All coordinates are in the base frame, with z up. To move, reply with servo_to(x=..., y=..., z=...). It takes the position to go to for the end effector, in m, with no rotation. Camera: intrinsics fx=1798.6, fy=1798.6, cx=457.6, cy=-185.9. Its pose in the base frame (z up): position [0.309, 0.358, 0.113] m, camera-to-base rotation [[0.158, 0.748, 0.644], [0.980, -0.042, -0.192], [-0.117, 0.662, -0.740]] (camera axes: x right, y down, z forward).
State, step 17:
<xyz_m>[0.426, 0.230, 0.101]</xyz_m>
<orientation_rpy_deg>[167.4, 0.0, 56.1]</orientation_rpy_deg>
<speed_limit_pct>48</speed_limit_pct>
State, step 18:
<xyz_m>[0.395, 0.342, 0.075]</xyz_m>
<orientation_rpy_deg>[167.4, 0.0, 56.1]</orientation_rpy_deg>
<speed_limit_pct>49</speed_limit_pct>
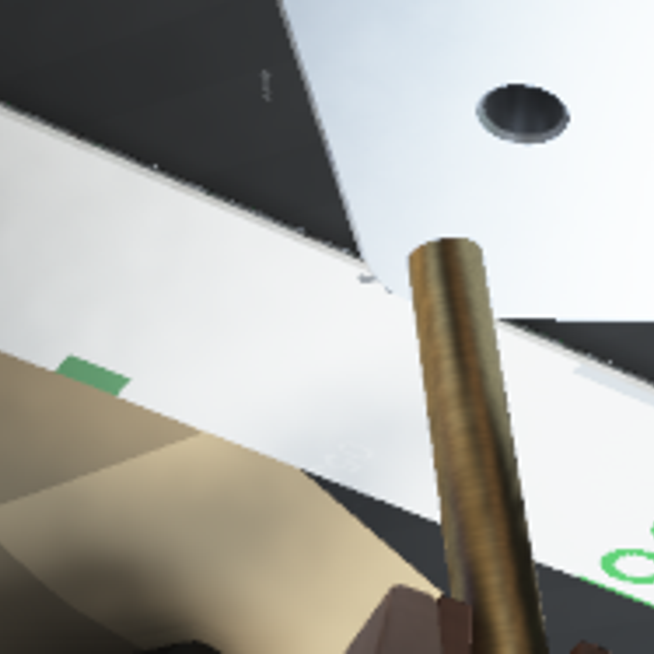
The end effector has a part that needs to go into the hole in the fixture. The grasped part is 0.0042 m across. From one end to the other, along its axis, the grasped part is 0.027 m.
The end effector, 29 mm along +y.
servo_to(x=0.395, y=0.371, z=0.075)

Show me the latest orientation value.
[167.4, 0.0, 56.1]

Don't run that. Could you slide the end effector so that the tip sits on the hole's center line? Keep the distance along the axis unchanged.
servo_to(x=0.397, y=0.345, z=0.075)

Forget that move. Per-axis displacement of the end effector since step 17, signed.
[-0.031, 0.112, -0.026]
